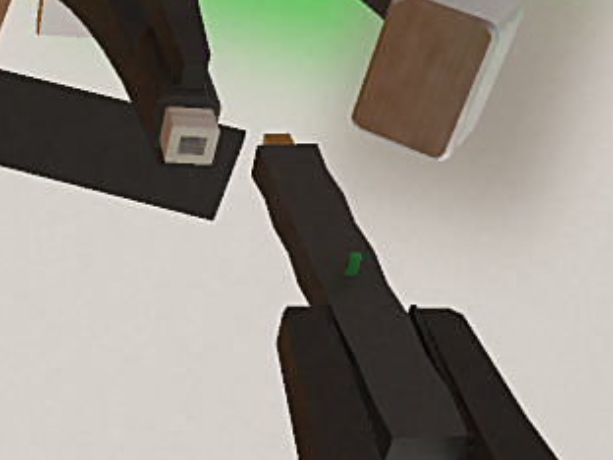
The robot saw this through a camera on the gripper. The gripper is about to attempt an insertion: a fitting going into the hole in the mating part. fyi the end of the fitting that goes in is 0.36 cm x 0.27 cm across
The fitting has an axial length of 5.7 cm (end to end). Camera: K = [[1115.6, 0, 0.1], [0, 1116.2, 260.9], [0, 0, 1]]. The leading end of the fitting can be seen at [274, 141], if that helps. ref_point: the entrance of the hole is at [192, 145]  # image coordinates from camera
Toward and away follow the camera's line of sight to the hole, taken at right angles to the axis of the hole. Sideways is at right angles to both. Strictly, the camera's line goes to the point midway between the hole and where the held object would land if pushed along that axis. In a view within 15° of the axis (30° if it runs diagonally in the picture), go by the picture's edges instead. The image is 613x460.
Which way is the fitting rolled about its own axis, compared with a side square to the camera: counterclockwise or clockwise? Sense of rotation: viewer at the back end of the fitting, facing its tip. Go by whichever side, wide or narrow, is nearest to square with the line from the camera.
Clockwise

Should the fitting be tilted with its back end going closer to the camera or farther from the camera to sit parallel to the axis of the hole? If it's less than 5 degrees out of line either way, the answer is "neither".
neither

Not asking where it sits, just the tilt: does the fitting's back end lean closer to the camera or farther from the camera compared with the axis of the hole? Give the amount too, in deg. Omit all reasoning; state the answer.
Farther, 1.1 degrees

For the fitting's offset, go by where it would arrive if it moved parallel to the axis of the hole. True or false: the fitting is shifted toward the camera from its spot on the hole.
True

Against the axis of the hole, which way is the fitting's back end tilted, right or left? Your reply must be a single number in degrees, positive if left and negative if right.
-1.8

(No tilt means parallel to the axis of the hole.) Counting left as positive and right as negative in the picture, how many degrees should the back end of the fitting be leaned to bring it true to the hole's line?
1.8°

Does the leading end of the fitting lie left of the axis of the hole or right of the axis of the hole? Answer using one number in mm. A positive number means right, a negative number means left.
11.2

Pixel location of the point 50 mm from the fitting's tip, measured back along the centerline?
[400, 401]

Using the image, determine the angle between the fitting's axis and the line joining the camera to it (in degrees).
37.2 degrees

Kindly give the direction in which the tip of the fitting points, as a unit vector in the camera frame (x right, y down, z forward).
[-0.07, -0.63, 0.77]

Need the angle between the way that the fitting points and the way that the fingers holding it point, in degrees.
4.0 degrees

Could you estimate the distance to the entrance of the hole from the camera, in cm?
17.1 cm

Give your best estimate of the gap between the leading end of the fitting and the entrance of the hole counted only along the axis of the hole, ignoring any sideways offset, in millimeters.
10.2 mm

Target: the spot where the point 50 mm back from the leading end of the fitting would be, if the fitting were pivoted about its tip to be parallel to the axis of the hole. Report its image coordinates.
[383, 400]

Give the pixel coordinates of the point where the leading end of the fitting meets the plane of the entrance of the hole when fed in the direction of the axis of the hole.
[258, 103]
